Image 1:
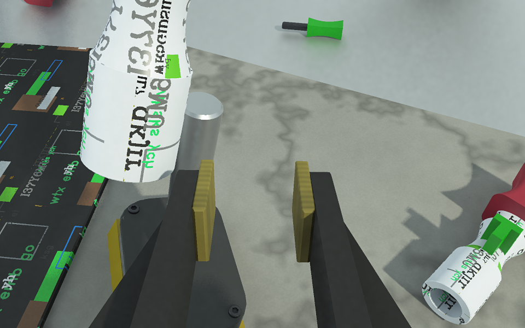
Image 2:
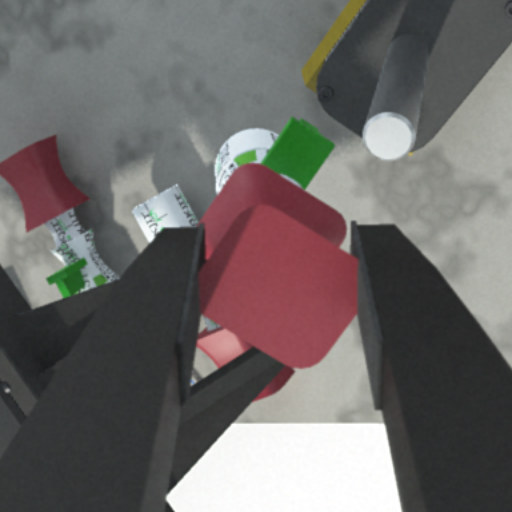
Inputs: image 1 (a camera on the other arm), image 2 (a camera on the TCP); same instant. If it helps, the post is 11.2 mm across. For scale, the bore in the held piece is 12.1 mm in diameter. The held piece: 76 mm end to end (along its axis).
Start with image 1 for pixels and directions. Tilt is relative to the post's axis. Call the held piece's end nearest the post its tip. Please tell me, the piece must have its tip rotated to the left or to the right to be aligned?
To the right.

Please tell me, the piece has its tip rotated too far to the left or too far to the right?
Too far to the left.

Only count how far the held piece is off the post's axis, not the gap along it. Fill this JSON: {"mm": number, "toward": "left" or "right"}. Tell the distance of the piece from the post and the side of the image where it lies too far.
{"mm": 14.4, "toward": "left"}

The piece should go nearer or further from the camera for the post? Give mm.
Further, 25.8 mm.

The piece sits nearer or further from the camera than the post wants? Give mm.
Nearer, 25.8 mm.

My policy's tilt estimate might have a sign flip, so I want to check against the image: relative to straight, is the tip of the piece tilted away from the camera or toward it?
The tip is tilted toward the camera.

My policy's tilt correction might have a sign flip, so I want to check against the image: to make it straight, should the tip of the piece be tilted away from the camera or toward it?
The tip should be tilted away from the camera.

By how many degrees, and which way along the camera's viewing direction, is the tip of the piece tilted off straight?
17° toward the camera
